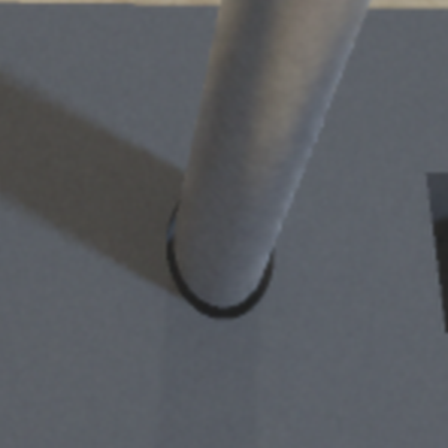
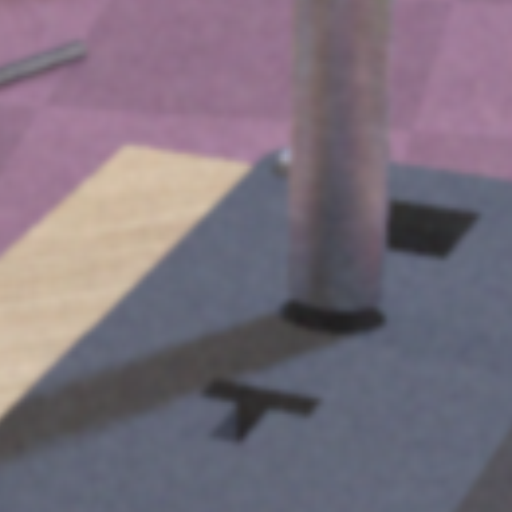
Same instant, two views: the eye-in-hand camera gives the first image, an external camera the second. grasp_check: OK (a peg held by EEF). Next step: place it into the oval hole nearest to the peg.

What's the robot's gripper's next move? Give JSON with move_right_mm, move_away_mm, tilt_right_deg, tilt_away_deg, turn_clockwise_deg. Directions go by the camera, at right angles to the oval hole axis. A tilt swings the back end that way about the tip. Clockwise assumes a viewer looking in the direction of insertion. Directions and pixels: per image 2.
{"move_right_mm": -0.3, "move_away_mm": 0.4, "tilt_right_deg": 0, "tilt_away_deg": 0, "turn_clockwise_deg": 0}
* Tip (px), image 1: [220, 242]
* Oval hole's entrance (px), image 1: [220, 247]
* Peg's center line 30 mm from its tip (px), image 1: [268, 76]
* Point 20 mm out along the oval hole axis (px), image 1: [249, 153]
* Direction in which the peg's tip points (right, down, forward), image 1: [0.00, 0.51, 0.86]
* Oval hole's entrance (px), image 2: [331, 314]
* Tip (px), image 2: [335, 294]
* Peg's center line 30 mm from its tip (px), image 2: [343, 15]
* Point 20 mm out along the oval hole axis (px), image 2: [338, 134]
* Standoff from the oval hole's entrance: 2.6 mm
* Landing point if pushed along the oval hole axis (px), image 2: [334, 316]
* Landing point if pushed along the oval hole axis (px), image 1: [216, 252]
